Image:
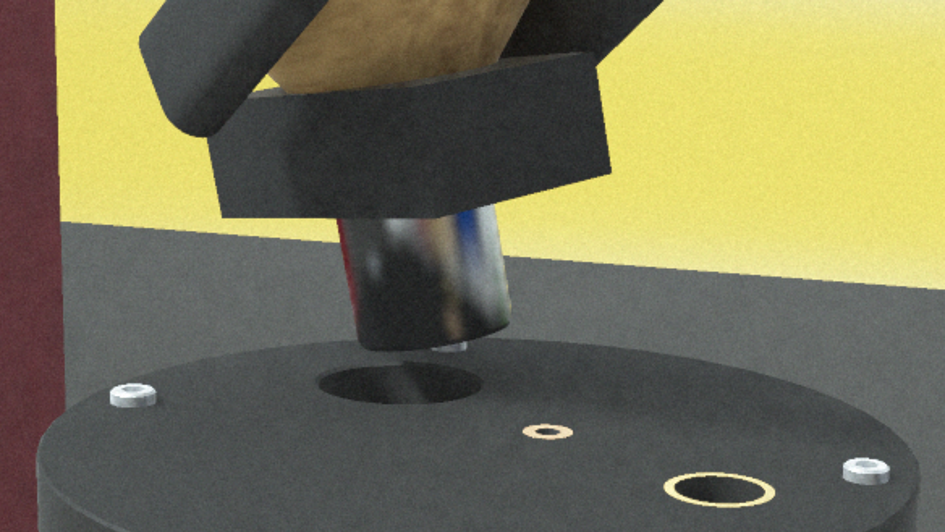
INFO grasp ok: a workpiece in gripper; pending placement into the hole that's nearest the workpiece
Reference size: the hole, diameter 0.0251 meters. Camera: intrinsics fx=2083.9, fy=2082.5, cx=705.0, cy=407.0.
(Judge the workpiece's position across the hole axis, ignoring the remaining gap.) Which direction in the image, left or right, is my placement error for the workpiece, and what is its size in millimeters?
Right, 5.5 mm

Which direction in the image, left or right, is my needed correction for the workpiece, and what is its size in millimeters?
Left, 5.5 mm

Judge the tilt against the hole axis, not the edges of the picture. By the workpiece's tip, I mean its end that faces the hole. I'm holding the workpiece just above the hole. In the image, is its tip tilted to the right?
Yes

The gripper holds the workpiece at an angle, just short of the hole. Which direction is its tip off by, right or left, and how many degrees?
Right, 11 degrees

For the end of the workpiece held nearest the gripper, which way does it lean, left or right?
left

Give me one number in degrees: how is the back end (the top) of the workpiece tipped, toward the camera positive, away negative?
-3°

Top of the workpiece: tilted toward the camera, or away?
Away

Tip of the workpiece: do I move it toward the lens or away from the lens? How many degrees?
Away from the lens, 3°

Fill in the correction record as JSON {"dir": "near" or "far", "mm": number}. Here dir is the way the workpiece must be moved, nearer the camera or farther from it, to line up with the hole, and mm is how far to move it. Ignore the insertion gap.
{"dir": "near", "mm": 4.9}

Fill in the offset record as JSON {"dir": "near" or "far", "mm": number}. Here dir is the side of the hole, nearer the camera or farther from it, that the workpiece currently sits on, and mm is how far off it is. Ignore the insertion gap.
{"dir": "far", "mm": 4.9}
